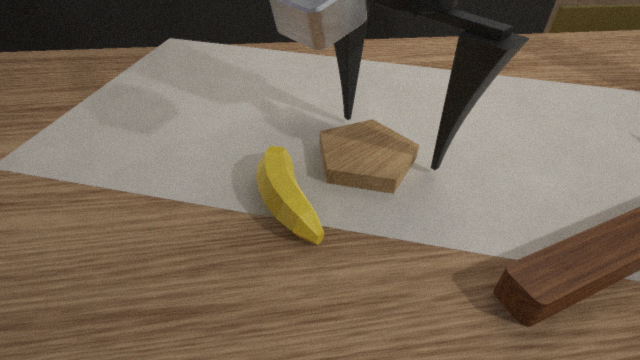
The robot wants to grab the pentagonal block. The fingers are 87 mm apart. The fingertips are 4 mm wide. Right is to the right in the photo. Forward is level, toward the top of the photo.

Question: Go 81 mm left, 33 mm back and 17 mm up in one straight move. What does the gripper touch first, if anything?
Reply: The pentagonal block
